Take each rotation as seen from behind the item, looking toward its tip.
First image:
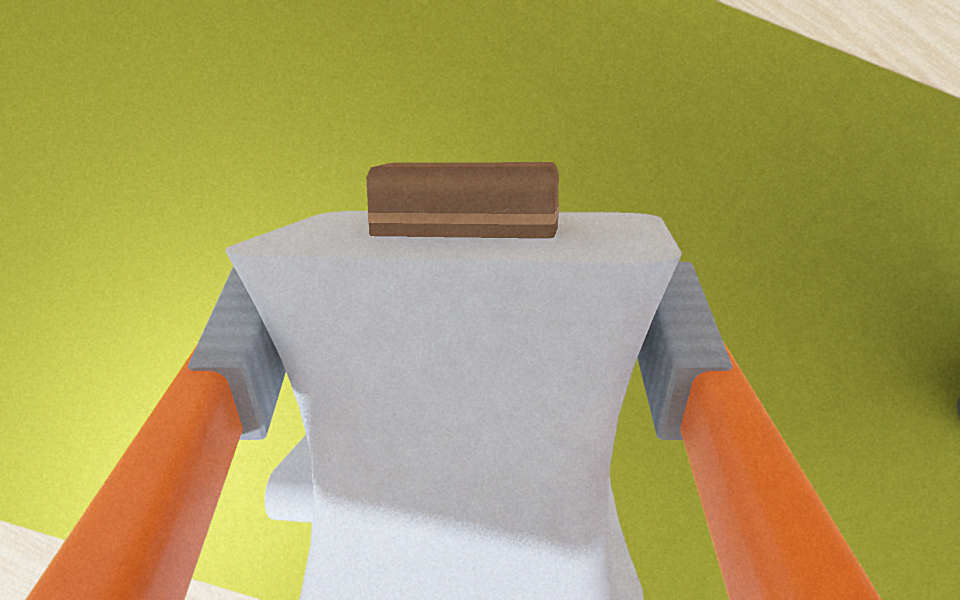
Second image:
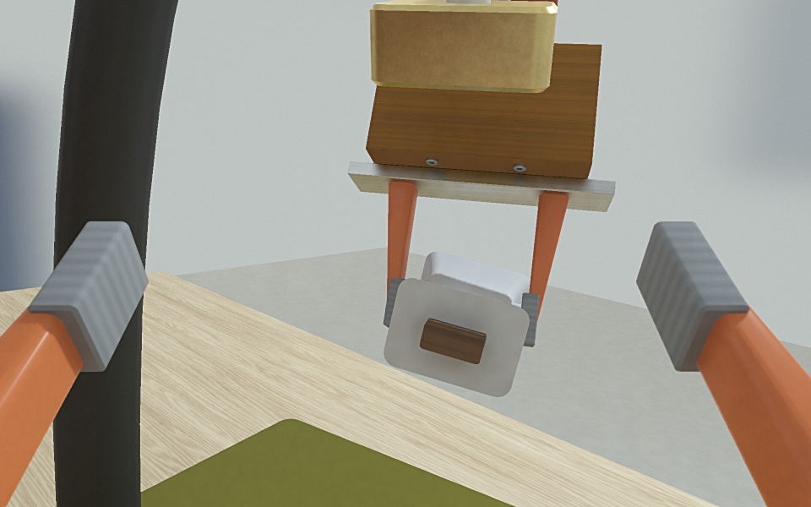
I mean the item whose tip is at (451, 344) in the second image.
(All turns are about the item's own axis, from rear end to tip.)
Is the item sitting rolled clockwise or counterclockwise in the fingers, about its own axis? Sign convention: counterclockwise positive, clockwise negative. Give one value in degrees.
9
